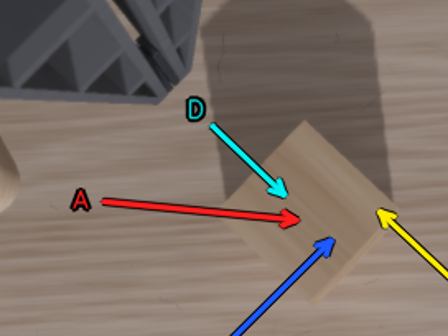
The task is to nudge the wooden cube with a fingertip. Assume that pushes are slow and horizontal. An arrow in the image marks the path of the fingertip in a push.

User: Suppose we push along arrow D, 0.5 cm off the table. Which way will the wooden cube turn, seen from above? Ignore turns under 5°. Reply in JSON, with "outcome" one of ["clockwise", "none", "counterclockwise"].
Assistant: {"outcome": "none"}
